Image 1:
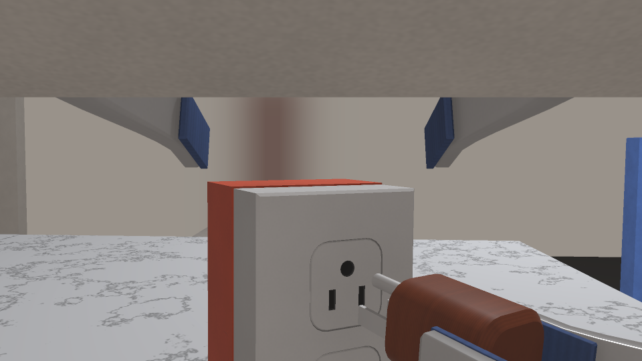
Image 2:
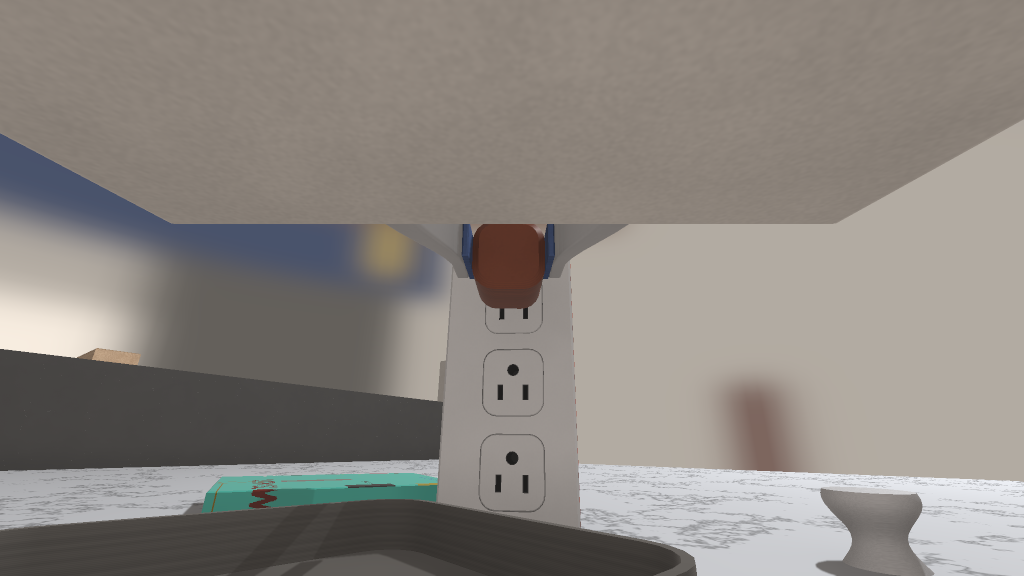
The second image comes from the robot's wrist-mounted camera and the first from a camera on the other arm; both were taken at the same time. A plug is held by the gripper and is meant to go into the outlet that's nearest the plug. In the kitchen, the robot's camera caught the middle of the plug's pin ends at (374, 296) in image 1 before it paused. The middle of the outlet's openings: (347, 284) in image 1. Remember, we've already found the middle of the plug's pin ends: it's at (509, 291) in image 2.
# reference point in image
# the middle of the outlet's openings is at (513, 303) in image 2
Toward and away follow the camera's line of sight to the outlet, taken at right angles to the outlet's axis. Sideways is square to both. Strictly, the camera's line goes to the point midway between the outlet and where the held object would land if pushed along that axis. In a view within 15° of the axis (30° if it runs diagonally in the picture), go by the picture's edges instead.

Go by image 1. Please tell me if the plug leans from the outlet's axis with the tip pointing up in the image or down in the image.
up

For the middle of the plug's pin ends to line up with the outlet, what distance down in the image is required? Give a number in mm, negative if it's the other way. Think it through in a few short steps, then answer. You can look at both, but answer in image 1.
Tip at (374, 296), outlet at (347, 284)
Gap along the axis ≈ 18.5 mm
Pushed straight in, it lands at (347, 284)
Its miss has a component of 0.2 px up in the image
Scale that way ≈ 2.72 px/mm
Offset = 0.2 / 2.72 = 0.1 mm
Answer: 0.1

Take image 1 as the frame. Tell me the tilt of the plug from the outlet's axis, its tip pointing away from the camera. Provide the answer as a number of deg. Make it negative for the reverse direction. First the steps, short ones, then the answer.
Tip at (374, 296)
20 mm back along its center line: (416, 316)
If it were straight, that would be at (410, 312)
The difference has a component of 7.5 px away from the camera
At about 2.52 px/mm, that's 7.5 / 2.52 = 3.0 mm
Its rear end leans asin(3.0 / 20) = 9° that way, so its tip points towards the camera
Answer: -9
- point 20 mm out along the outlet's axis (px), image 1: (377, 297)
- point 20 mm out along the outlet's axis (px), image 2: (509, 290)
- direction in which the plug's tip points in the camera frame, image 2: [0.00, 0.27, 0.96]
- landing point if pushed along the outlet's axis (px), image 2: (513, 303)

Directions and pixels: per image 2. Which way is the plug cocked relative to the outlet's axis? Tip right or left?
left
